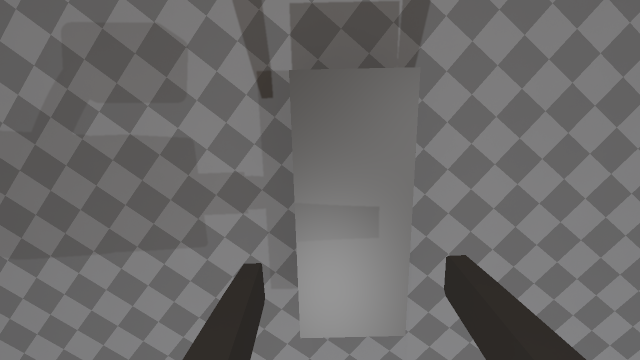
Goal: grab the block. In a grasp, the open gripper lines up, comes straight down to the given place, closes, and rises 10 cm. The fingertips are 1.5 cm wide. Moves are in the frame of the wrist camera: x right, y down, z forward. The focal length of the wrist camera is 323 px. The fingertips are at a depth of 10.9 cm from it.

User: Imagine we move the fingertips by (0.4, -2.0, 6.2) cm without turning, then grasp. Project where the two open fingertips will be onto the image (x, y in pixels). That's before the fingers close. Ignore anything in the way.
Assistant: (292, 206) and (408, 202)

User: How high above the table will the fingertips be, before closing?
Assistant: 2.8 cm

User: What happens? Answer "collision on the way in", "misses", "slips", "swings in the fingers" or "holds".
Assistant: holds

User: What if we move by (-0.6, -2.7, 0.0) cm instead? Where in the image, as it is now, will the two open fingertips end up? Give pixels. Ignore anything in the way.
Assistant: (245, 200) and (427, 193)

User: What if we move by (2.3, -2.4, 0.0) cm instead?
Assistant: (330, 210) and (512, 203)
